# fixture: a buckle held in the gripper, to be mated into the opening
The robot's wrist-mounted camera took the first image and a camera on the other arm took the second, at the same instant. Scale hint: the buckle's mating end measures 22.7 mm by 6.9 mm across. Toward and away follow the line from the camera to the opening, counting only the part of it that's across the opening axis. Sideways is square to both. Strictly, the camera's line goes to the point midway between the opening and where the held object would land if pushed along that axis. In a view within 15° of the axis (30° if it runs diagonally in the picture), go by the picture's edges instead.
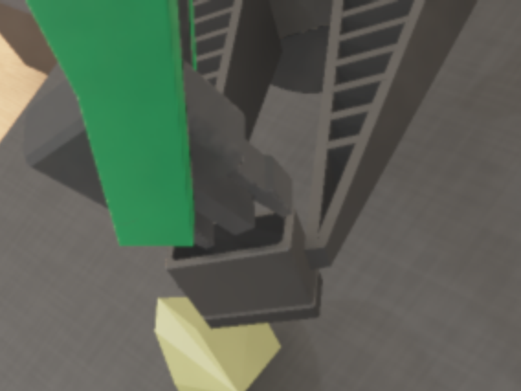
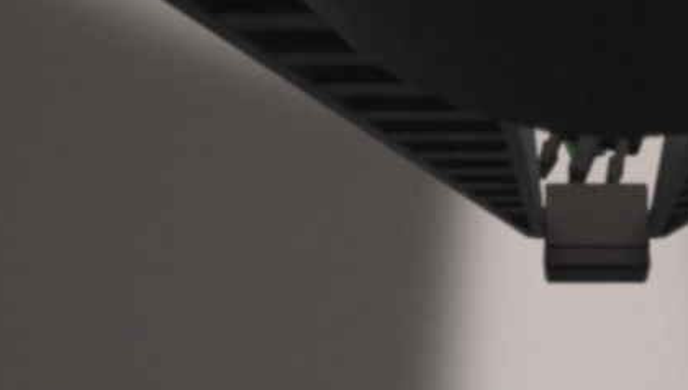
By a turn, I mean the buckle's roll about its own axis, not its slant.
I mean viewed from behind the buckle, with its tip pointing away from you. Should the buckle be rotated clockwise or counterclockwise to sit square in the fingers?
counterclockwise

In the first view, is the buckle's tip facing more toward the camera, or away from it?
away

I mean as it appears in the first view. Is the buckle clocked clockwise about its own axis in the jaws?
yes
